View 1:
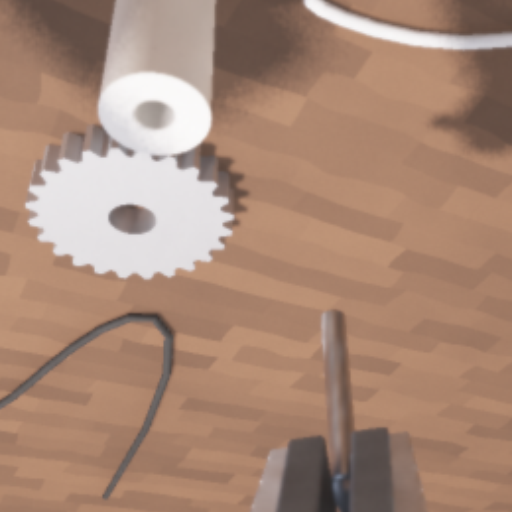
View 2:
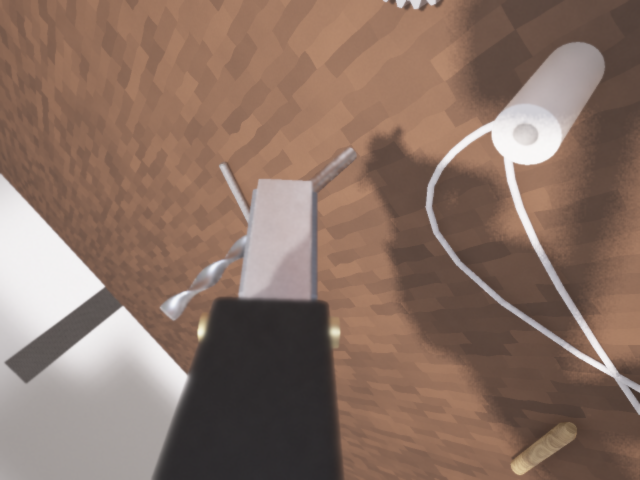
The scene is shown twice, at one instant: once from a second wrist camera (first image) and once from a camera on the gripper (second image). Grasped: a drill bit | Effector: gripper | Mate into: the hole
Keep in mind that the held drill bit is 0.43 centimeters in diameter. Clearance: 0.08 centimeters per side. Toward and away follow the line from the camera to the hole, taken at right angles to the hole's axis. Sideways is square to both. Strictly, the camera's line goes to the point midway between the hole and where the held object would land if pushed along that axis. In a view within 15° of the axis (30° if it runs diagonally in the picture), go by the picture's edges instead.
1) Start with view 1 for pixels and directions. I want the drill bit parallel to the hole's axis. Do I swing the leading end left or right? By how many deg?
0 degrees
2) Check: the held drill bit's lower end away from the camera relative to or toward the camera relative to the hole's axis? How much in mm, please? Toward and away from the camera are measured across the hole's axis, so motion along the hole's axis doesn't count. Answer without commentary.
away, 34.6 mm
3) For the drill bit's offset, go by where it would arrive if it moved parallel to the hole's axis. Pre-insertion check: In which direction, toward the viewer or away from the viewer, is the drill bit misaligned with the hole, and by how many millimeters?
Away from the viewer, 34.6 mm
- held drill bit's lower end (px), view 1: [332, 314]
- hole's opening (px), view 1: [155, 116]
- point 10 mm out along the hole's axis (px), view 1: [150, 165]
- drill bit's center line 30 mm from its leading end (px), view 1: [345, 476]
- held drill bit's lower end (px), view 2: [351, 153]
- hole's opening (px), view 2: [524, 135]
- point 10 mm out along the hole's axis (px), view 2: [509, 155]
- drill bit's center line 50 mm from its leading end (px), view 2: [231, 257]
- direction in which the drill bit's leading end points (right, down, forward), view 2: [0.60, -0.60, 0.53]
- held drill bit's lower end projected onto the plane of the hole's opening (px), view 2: [373, 134]
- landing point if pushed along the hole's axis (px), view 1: [328, 260]
